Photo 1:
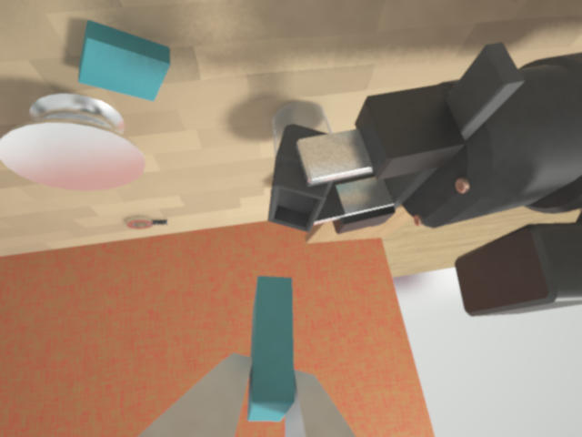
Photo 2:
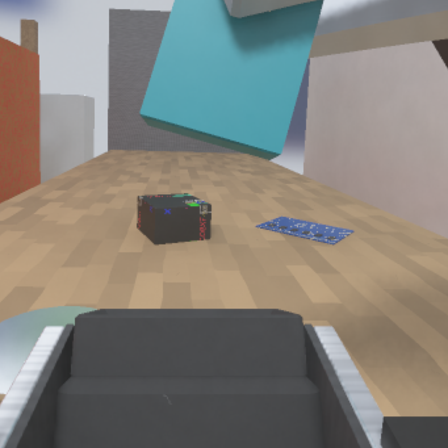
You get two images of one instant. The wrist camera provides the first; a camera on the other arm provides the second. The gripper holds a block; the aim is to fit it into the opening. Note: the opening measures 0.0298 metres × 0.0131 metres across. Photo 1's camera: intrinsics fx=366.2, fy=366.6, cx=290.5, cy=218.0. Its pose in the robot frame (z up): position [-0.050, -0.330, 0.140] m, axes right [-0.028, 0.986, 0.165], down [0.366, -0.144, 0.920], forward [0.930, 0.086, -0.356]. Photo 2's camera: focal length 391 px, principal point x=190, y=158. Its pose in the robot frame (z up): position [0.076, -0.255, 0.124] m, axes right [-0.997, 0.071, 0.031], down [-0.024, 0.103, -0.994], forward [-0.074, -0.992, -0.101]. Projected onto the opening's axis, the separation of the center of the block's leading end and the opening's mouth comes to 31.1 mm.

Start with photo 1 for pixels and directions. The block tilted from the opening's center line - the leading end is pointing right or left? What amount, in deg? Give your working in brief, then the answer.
Leading end at x=270, y=295
30 mm back along its center line: x=268, y=400
If it were straight, that would be at x=242, y=398
The difference has a component of 24.7 px right
At about 3.62 px/mm, that's 24.7 / 3.62 = 6.8 mm
Its back end leans asin(6.8 / 30) = 13° that way, so its leading end points left
Answer: Left, 13 deg
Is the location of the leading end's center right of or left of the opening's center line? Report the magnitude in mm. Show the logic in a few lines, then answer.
Leading end at x=270, y=295, opening at x=292, y=211
Gap along the axis ≈ 31.1 mm
Pushed straight in, it lands at x=294, y=208
Its miss has a component of 0.8 px right
Scale that way ≈ 2.85 px/mm
Offset = 0.8 / 2.85 = 0.3 mm
Answer: Right, 0.3 mm
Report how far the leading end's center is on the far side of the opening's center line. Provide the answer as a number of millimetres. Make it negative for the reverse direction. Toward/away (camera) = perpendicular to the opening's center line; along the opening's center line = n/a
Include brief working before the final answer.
Photo 1: leading end at x=270, y=295, opening at x=292, y=211
Photo 2: leading end at x=208, y=139, opening at x=189, y=311
Let g be the gap along the axis, d the offset away from photo 1's camera, and s the offset to the right in photo 1
s ≈ 0.3 mm
In photo 1 it looks 27.4 mm out along the axis: 0.93 g + 0.38 d = 27.4
In photo 2 it looks 3.8 mm across the axis (right is positive): -1.0 d + 0.01 s = 3.8
Solving: g = 31.0 mm, d = -3.8 mm
Answer: -3.8
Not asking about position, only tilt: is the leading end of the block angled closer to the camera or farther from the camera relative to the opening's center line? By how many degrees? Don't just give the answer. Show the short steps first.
If it were straight, the block would be seen about 81° from end-on
It's seen about 65° from end-on
Its back end leans 81 - 65 = 16° closer to the camera, so its leading end points farther from the camera
Answer: Farther, 16 deg
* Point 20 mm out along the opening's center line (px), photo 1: x=278, y=264
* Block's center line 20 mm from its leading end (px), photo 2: x=236, y=43
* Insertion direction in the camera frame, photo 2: [0.00, 0.95, -0.31]
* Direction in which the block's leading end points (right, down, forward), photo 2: [-0.28, 0.96, -0.08]
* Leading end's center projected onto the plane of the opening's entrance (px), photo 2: x=211, y=311
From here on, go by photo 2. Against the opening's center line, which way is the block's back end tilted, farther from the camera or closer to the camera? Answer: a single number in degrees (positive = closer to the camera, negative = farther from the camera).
13
